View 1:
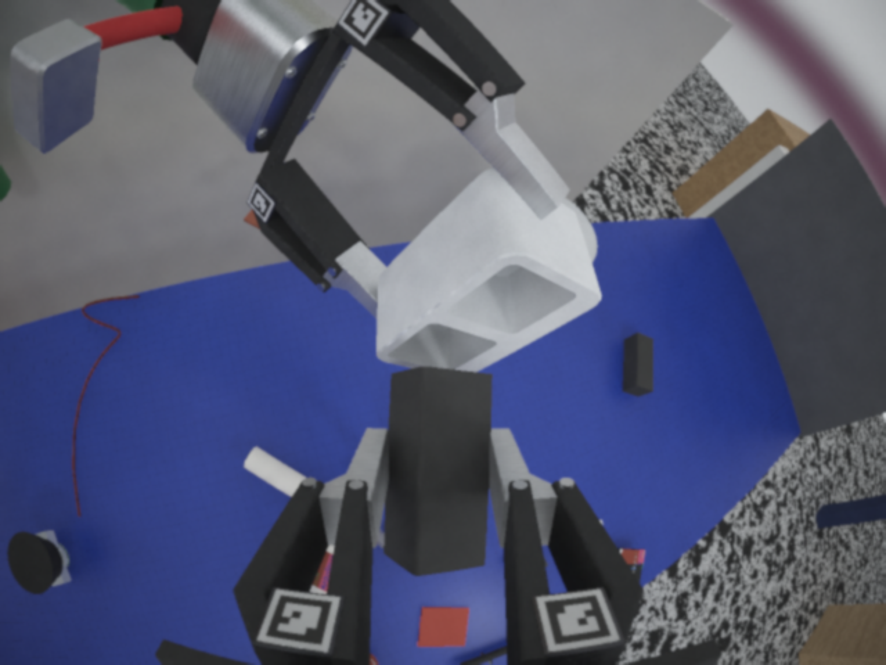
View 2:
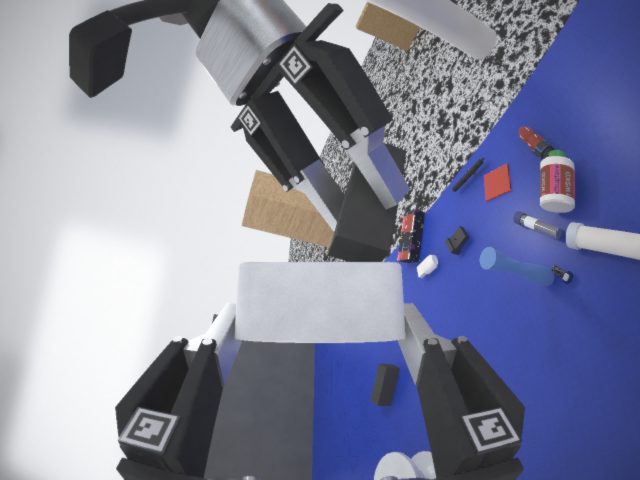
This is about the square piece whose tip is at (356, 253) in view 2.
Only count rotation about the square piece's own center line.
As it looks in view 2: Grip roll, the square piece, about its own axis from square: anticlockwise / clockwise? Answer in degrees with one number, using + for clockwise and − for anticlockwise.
-29

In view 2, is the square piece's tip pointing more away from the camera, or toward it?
toward

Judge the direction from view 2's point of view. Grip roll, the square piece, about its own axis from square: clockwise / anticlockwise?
anticlockwise

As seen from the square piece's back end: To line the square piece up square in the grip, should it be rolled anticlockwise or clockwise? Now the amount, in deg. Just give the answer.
anticlockwise, 29 degrees
